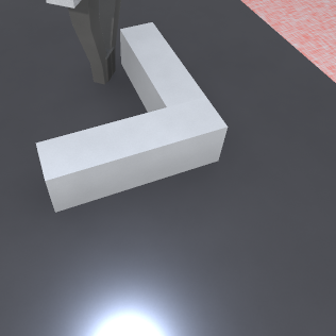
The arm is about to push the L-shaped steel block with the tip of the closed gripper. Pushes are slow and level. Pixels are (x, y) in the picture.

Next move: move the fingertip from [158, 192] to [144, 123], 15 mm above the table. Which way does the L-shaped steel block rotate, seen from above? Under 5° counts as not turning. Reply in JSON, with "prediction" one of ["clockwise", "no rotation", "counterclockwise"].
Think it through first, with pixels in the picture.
In the picture, it goes mostly up.
The center of mass is at [145, 115].
The push's line passes through the center of mass.
Pushing up, through the center of mass, slides it with almost no turn.
Answer: {"prediction": "no rotation"}
